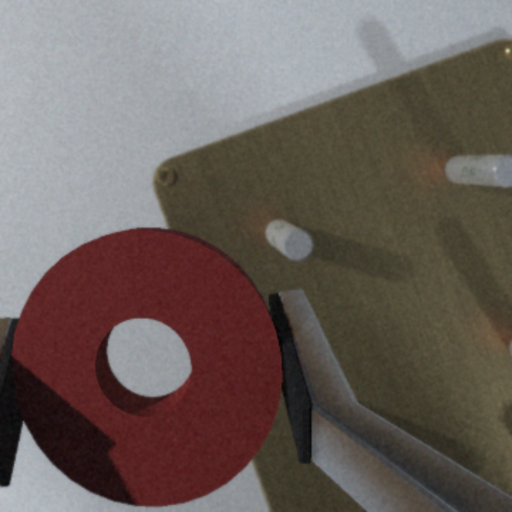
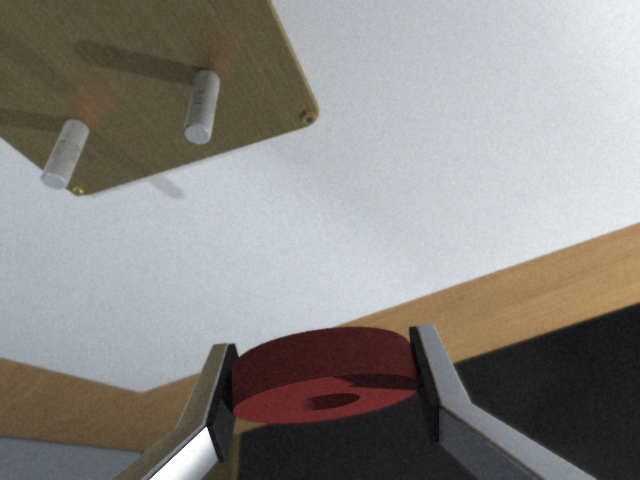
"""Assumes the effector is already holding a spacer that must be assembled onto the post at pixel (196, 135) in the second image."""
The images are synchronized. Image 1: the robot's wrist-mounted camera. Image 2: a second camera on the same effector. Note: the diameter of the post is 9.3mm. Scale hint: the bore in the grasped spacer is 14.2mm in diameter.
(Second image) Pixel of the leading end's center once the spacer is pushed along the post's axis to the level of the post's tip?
(313, 117)
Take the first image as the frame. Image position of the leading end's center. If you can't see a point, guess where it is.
(150, 351)
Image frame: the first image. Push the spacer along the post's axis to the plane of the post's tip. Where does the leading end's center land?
(158, 265)
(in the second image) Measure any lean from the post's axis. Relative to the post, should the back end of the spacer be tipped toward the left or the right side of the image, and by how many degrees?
Toward the left side, 6 degrees
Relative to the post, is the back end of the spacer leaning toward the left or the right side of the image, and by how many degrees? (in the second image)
Toward the right side, 6 degrees
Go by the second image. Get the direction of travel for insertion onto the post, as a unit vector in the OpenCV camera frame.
[-0.03, -0.81, 0.58]
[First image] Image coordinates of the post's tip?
(298, 245)
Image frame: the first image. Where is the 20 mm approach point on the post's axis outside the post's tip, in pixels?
(314, 255)
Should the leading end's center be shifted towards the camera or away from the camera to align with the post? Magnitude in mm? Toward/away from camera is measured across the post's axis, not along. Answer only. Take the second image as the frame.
away, 14 mm
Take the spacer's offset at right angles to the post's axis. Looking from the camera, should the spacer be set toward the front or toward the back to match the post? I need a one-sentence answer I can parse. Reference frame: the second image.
It should be set toward the back.
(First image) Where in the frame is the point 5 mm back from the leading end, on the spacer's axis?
(146, 359)
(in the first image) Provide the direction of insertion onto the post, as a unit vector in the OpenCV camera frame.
[0.04, -0.01, 1.00]
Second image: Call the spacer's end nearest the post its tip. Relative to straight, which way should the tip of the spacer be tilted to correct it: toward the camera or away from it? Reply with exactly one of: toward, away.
away
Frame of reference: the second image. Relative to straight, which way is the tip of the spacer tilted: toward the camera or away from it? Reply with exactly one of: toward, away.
toward
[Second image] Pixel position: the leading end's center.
(321, 360)
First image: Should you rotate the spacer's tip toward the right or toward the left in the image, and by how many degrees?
Toward the left, 6°
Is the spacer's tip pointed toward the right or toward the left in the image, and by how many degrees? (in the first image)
Toward the right, 6°
